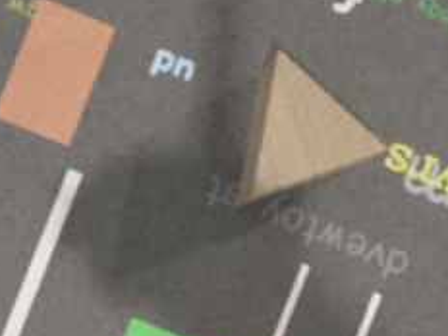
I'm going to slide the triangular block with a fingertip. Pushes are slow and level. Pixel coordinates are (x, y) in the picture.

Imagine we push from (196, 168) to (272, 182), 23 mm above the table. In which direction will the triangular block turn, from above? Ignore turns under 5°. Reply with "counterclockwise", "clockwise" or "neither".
counterclockwise
